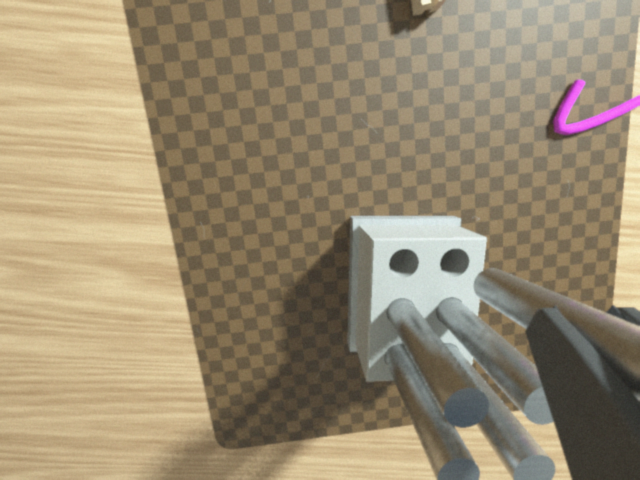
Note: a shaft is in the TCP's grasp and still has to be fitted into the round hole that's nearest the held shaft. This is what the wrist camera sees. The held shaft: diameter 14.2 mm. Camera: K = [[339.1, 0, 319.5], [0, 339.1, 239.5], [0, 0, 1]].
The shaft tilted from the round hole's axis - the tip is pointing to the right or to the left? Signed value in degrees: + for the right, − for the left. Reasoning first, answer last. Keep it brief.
Tip at (491, 285)
50 mm back along its center line: (582, 332)
If it were straight, that would be at (595, 351)
The difference has a component of 15.2 px to the left
At about 3.65 px/mm, that's 15.2 / 3.65 = 4.2 mm
Its rear end leans asin(4.2 / 50) = 5° that way, so its tip points to the right
So: 5
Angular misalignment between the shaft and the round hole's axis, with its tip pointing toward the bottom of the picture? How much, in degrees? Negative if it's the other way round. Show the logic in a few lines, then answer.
Tip at (491, 285)
50 mm back along its center line: (582, 332)
If it were straight, that would be at (595, 351)
The difference has a component of 18.7 px toward the top of the picture
At about 3.54 px/mm, that's 18.7 / 3.54 = 5.3 mm
Its rear end leans asin(5.3 / 50) = 6° that way, so its tip points toward the bottom of the picture
So: 6
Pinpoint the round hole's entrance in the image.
(454, 262)
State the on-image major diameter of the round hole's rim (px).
31
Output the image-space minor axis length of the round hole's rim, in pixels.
27
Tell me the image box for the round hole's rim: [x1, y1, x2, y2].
[440, 248, 469, 276]
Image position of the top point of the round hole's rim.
(456, 248)
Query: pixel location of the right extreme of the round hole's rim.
(469, 262)
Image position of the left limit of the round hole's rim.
(440, 263)
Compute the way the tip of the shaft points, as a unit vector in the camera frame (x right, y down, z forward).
[0.03, -0.12, 0.99]
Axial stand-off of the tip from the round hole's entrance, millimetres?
30.6 mm
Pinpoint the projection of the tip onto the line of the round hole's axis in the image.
(488, 284)
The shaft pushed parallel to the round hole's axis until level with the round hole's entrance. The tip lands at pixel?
(457, 263)
